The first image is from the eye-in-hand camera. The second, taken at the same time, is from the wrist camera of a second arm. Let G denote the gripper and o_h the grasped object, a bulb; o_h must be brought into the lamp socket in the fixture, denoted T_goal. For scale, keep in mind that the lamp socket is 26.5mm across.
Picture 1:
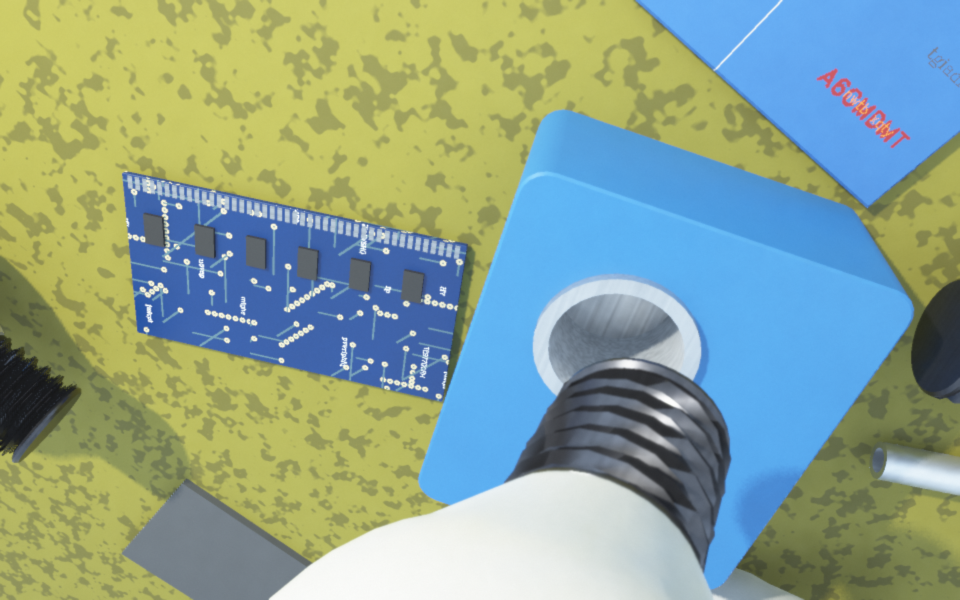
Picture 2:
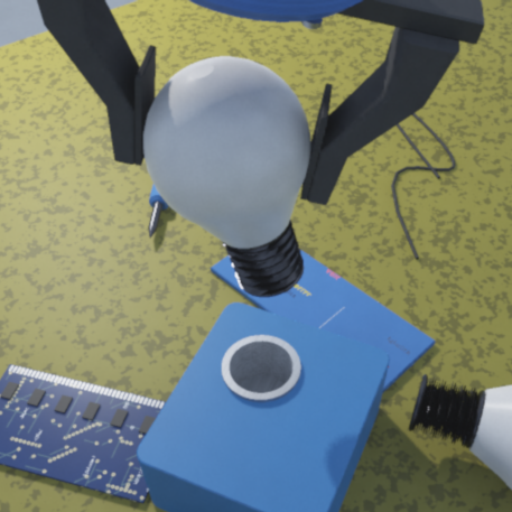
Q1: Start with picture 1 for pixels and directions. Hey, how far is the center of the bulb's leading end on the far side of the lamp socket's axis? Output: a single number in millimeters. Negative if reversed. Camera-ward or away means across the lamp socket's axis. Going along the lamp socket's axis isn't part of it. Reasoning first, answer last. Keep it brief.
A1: Picture 1: leading end at (640, 430), lamp socket at (615, 352)
Picture 2: leading end at (271, 274), lamp socket at (261, 366)
Let g be the gap along the axis, d the offset away from picture 1's camera, and s the offset to the right in picture 1
s ≈ 4.2 mm
In picture 1 it looks 11.0 mm out along the axis: 0.55 g + 0.83 d - 0.02 s = 11.0
In picture 2 it looks 34.5 mm out along the axis: 0.58 g - 0.81 d - 0.06 s = 34.5
Solving: g = 40.8 mm, d = -13.7 mm
Answer: -13.7
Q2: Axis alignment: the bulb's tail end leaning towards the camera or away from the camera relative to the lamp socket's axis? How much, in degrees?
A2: 2° towards
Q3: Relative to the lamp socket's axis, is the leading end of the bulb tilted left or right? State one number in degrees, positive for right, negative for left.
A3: 14
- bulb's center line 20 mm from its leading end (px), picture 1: (601, 526)
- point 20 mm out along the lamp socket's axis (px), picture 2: (260, 336)
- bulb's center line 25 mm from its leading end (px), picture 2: (254, 224)
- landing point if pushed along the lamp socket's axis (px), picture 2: (272, 340)
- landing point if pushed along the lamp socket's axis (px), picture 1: (637, 292)
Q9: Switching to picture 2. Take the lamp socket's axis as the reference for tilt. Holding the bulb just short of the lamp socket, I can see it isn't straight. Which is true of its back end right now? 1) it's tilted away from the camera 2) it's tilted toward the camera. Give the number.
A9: 1
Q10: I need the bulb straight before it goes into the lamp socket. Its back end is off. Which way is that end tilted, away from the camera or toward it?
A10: Away from the camera.
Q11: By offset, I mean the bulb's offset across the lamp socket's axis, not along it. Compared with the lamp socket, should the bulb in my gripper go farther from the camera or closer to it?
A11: It should go closer to the camera.
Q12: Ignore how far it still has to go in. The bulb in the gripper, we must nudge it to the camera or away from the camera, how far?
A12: To the camera, 13.3 mm.
